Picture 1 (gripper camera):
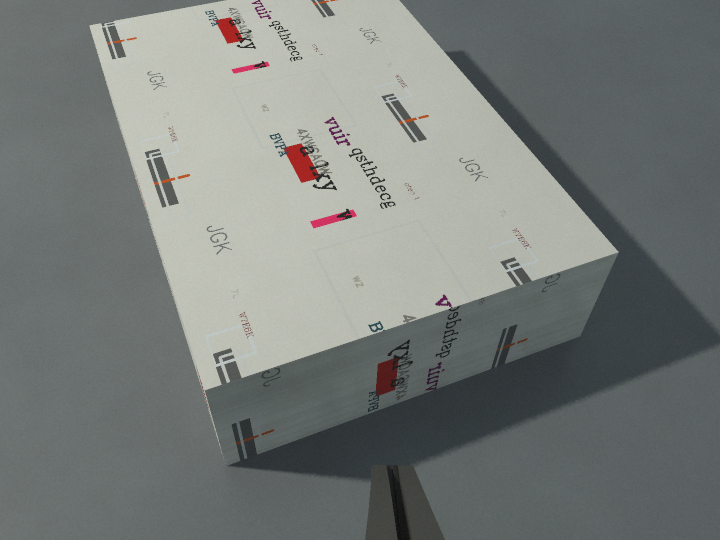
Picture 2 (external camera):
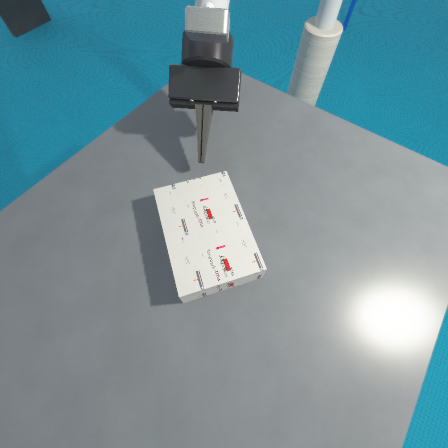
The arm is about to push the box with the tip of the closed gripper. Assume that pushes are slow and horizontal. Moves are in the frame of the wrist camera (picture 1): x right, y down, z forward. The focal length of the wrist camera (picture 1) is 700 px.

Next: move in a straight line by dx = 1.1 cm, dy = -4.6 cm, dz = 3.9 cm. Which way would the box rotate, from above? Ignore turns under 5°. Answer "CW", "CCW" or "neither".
CCW

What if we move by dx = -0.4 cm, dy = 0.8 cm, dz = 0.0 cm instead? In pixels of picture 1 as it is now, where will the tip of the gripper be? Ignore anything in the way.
(372, 529)

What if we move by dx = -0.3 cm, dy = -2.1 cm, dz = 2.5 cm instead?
(376, 374)
